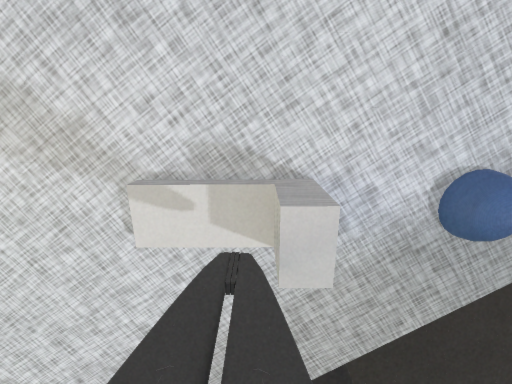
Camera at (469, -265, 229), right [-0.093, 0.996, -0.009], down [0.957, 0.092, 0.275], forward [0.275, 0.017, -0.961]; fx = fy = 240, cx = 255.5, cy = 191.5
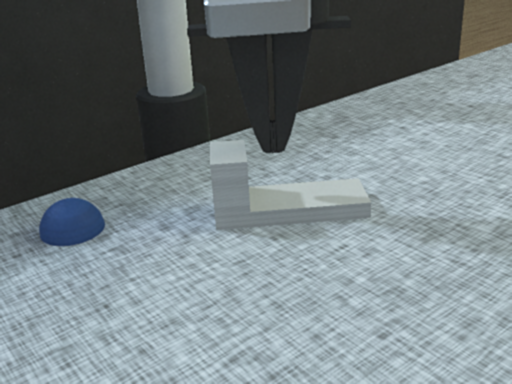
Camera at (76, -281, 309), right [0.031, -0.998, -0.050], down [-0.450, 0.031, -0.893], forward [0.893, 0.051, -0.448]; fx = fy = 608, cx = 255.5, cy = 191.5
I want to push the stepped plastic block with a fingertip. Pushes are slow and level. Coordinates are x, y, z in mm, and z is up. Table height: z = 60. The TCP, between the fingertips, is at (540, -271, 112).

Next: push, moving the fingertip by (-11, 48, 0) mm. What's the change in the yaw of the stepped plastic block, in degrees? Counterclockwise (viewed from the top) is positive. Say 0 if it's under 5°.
9

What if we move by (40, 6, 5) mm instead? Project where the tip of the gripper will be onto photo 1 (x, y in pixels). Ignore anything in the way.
(240, 324)

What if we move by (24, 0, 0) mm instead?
(232, 292)

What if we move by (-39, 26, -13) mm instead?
(289, 186)
